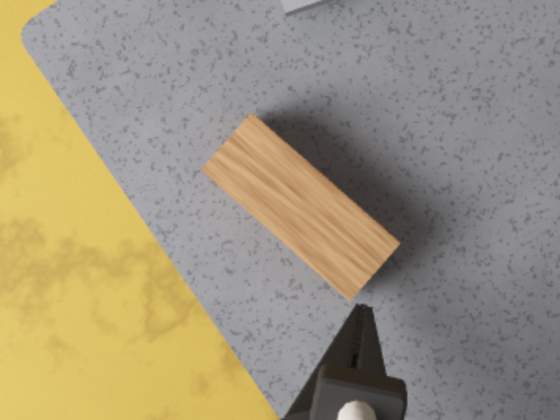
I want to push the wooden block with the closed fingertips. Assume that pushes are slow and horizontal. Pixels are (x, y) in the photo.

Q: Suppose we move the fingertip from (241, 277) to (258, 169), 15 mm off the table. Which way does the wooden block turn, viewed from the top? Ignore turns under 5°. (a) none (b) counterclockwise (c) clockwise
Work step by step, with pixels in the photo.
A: In the photo, it goes mostly up.
The center of mass is at (301, 205).
The push's line passes left of the center of mass.
Pushing up, left of the center of mass, turns it clockwise.
Answer: c
